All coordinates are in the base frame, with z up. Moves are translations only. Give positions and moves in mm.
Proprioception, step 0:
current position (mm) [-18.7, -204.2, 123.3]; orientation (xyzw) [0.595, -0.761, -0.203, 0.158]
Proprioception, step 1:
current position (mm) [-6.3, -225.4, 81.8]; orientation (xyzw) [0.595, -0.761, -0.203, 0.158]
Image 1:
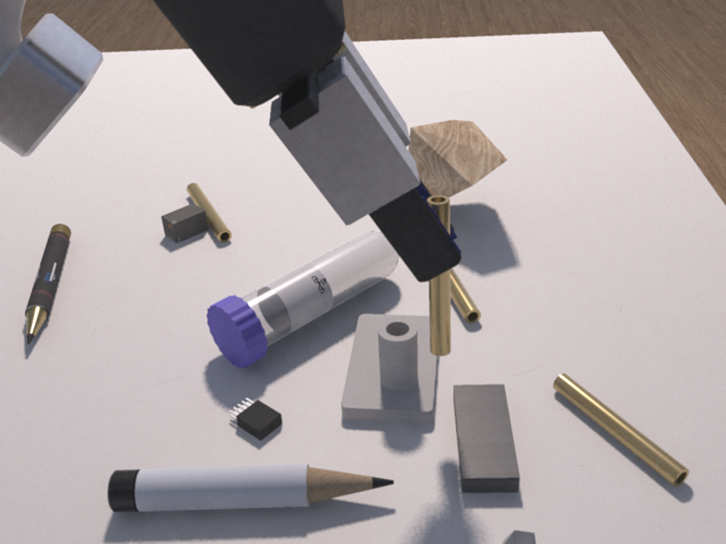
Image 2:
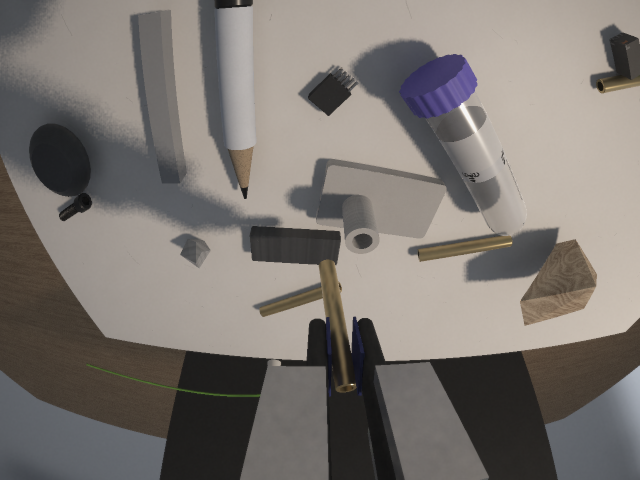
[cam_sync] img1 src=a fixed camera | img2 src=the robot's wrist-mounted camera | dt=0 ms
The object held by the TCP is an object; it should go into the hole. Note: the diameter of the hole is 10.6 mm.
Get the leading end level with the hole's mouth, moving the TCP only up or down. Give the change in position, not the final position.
[0.0, 0.0, -0.6]
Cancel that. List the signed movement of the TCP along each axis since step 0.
[12.4, -21.2, -41.5]
